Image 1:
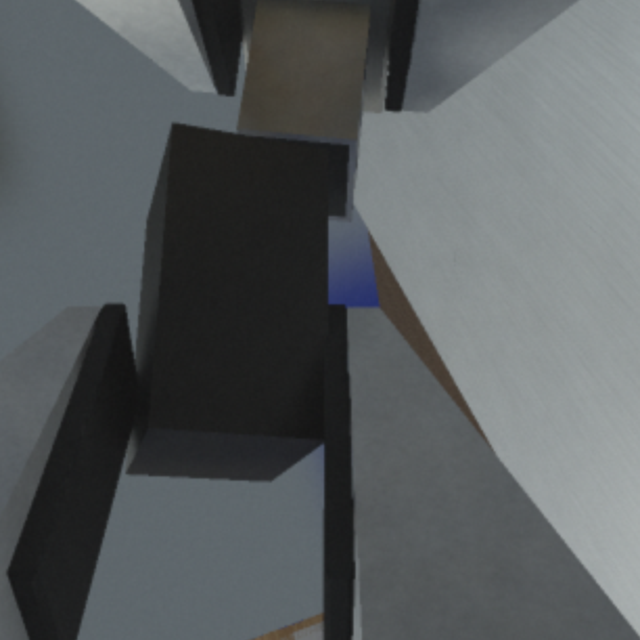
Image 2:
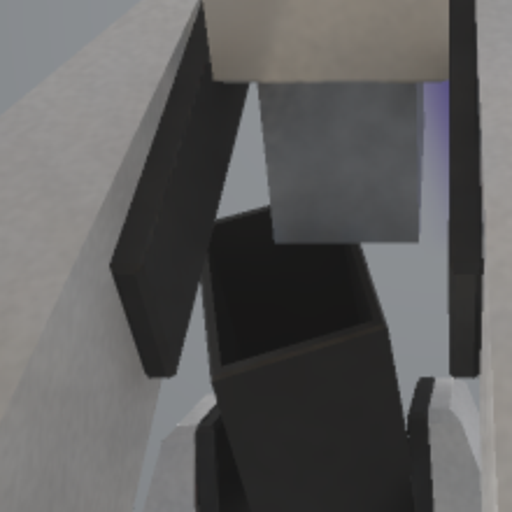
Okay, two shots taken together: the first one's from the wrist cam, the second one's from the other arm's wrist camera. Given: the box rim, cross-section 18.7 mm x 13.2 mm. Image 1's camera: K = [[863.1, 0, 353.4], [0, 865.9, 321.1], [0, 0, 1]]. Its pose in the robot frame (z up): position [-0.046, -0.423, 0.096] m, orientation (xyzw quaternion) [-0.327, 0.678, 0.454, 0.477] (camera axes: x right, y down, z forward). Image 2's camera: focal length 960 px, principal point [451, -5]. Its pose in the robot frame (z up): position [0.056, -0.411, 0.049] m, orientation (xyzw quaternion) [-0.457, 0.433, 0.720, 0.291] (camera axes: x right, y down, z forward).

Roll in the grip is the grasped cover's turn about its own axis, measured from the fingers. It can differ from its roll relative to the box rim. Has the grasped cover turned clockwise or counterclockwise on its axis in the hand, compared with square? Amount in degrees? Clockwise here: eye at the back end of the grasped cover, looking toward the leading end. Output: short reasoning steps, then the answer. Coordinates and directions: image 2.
Across its leading end, its midline runs from [201, 293] to [362, 247]
Square in the fingers, that would run from [203, 276] to [363, 264]
So it's rolled about 17° clockwise
Answer: clockwise, 17 degrees
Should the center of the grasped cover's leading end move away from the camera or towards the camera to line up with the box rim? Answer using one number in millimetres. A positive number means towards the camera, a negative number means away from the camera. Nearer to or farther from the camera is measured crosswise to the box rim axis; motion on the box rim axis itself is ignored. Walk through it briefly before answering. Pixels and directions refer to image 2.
Image 2: leading end at [283, 270], box rim at [355, 178]
Image 1: leading end at [231, 185], box rim at [299, 179]
Let g be the gap along the axis, d the offset away from image 2's camera, and s the offset to the right in image 2
s ≈ -7.7 mm
In image 2 it looks 8.1 mm out along the axis: 0.79 g - 0.61 d - 0.03 s = 8.1
In image 1 it looks 1.7 mm out along the axis: 0.86 g + 0.51 d + 0.04 s = 1.7
Solving: g = 5.6 mm, d = -5.6 mm
Answer: -5.6
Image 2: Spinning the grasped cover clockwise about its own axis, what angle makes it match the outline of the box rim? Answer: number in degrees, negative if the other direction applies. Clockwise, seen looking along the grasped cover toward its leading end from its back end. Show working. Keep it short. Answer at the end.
Across its leading end, its midline runs from [201, 293] to [362, 247]
Matched to the box rim, that would run from [203, 276] to [363, 264]
So it's rolled about 17° clockwise
Answer: -17
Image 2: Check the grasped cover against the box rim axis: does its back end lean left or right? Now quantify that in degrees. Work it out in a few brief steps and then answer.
Leading end at [283, 270]
20 mm back along its center line: [317, 410]
If it were straight, that would be at [298, 414]
The difference has a component of 19.1 px right
At about 9.63 px/mm, that's 19.1 / 9.63 = 2.0 mm
Its back end leans asin(2.0 / 20) = 6° that way, so its leading end points left
Answer: right, 6 degrees
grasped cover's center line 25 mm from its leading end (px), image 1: [220, 408]
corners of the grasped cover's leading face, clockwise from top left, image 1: [172, 120], [328, 148], [276, 237], [146, 218]
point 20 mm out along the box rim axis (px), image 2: [364, 325]
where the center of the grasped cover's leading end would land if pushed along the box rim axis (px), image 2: [278, 224]
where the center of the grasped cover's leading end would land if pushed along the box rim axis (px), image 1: [238, 141]
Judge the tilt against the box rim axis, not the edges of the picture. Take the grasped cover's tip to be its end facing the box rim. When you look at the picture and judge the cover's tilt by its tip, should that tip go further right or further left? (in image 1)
The tip should go further right.
